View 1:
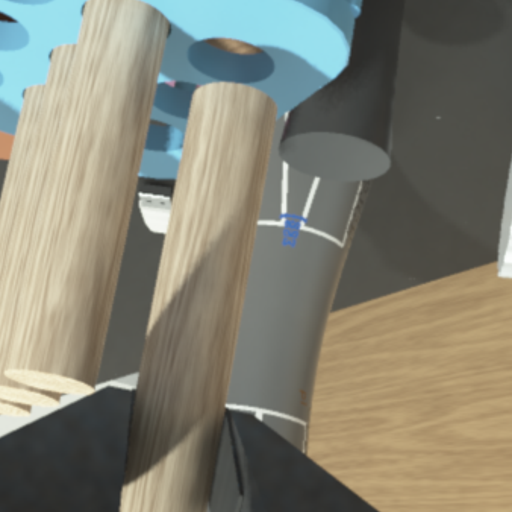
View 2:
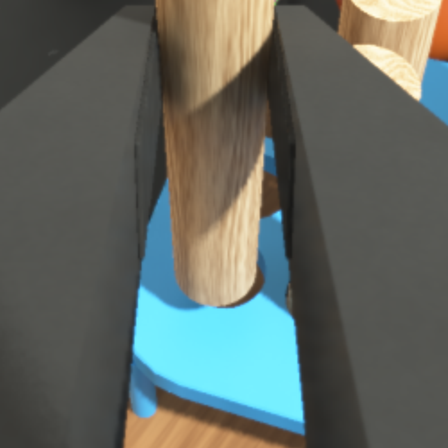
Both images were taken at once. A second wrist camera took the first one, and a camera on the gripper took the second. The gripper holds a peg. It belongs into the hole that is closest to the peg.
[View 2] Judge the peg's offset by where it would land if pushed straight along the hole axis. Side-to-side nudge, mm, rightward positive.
1.7 mm
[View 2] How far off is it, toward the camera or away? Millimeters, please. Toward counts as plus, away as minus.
+5.0 mm
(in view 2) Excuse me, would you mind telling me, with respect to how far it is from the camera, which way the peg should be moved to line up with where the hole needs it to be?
Farther from the camera
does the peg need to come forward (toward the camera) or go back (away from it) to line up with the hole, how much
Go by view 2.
back, 5.0 mm
